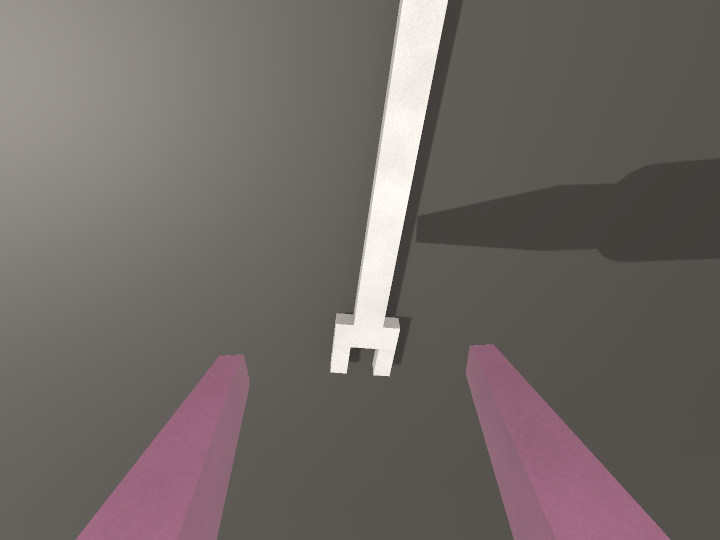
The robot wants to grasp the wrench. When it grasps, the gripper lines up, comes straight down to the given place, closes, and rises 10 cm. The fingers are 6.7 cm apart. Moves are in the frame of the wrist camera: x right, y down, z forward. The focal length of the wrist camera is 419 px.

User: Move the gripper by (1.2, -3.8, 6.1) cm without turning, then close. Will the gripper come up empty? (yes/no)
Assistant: yes

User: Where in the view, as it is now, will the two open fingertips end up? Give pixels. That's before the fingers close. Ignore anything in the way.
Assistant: (310, 249) and (459, 244)

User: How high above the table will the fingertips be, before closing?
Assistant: 1.2 cm

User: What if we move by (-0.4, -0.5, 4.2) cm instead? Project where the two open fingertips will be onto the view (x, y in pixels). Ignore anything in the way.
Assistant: (265, 330) and (431, 323)

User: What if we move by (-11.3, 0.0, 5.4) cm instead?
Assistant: (18, 337) and (175, 331)
